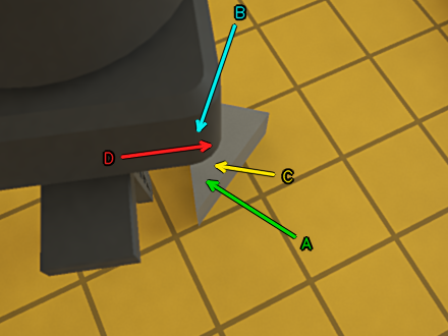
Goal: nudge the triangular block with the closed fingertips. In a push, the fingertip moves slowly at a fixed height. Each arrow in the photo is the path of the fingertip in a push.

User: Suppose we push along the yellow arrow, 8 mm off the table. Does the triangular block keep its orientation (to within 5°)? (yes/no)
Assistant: no

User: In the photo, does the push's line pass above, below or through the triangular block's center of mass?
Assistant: Below it

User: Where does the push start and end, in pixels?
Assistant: From (273, 174) to (216, 165)
